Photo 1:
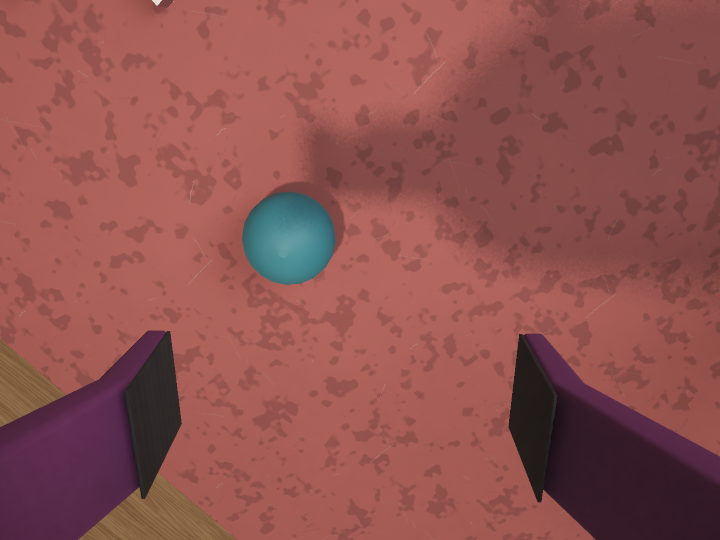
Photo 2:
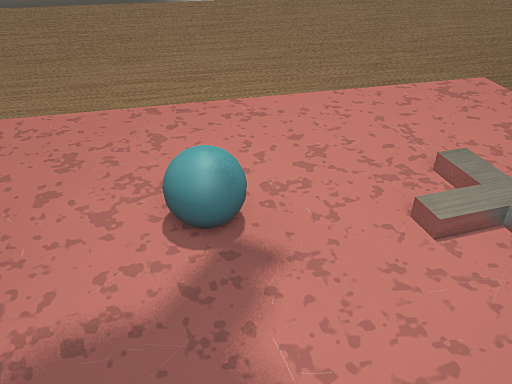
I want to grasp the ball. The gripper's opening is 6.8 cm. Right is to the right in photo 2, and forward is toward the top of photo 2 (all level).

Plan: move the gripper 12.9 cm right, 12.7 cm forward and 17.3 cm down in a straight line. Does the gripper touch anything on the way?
No
